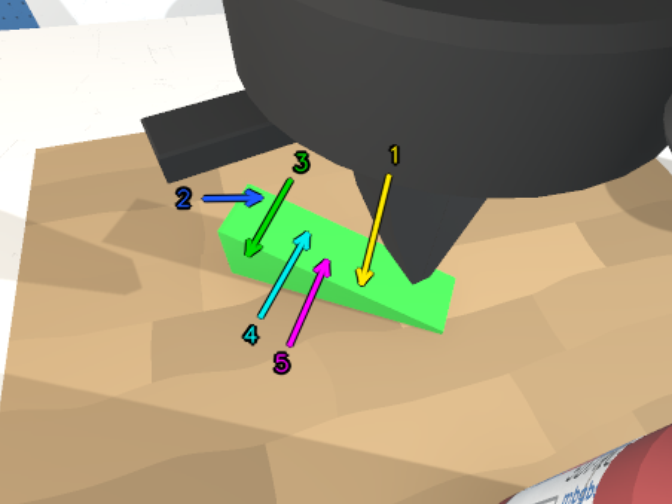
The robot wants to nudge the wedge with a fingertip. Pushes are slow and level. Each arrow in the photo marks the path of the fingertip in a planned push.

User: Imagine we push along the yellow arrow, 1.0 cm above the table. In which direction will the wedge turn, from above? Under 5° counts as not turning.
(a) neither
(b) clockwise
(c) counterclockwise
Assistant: b
